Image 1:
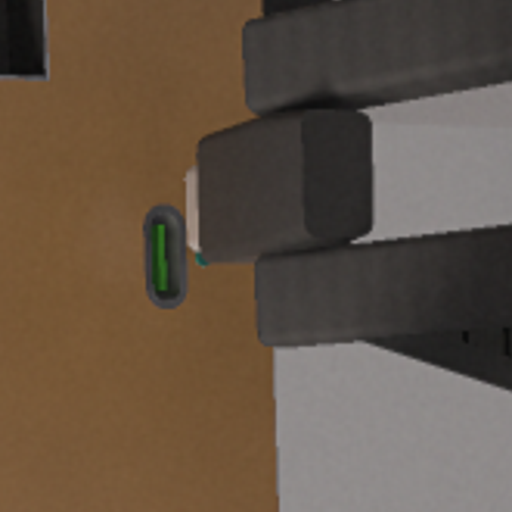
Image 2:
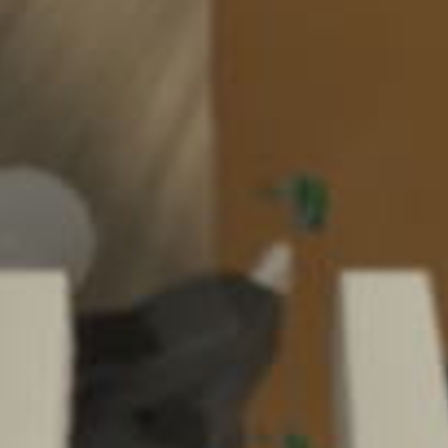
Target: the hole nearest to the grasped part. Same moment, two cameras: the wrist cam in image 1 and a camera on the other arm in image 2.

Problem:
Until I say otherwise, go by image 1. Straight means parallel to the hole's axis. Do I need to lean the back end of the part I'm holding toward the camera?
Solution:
No.
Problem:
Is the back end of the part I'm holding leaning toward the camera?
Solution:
Yes.
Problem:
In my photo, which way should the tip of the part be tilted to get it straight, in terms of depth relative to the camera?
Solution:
Toward the camera
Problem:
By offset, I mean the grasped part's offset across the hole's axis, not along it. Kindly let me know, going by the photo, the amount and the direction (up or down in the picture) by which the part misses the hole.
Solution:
Up, 3.8 mm
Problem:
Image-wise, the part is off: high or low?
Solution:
High
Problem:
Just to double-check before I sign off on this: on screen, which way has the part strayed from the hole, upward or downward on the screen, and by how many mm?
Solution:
Upward, 3.8 mm
